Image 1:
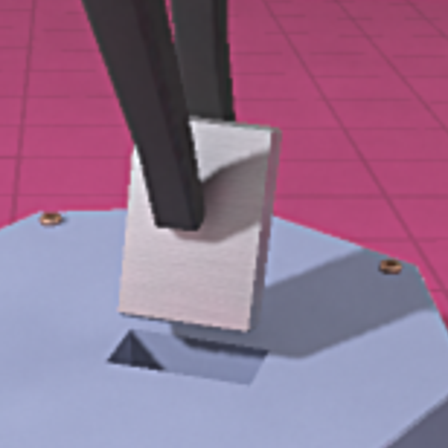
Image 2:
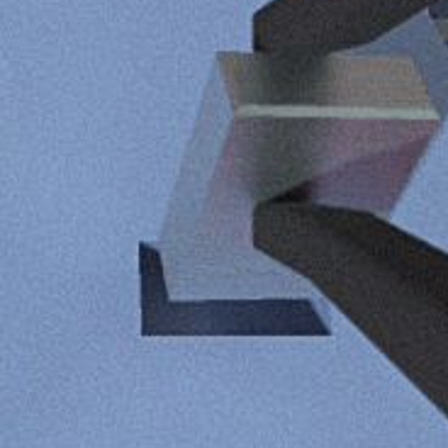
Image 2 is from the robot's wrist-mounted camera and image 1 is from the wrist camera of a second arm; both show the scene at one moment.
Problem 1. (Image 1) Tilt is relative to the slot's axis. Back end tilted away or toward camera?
away
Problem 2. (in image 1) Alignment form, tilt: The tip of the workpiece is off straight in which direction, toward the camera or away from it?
The tip is off straight by 20.7° toward the camera.
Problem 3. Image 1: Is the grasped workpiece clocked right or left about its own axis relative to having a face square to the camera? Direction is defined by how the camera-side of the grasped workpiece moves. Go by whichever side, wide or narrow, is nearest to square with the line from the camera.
left
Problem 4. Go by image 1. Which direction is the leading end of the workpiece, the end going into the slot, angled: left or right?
left
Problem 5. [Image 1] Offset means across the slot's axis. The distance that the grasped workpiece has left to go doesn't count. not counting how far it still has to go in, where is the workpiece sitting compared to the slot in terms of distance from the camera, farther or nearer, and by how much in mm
farther, 0.9 mm
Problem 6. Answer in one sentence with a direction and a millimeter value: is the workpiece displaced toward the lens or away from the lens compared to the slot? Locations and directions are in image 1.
It is displaced 0.9 mm away from the lens.
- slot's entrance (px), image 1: (188, 356)
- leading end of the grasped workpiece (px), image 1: (189, 322)
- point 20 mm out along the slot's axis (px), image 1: (187, 276)
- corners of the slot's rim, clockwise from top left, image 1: (130, 328), (269, 350), (250, 385), (105, 362)
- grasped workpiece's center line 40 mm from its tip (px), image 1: (208, 139)
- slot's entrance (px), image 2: (235, 288)
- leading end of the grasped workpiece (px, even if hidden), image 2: (248, 271)
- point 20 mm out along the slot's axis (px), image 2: (272, 259)
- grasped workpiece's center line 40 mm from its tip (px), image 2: (320, 102)
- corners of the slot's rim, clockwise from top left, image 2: (138, 241), (323, 244), (332, 335), (141, 335)
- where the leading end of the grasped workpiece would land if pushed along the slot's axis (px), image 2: (234, 283)
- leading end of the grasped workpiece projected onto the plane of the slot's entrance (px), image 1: (189, 354)
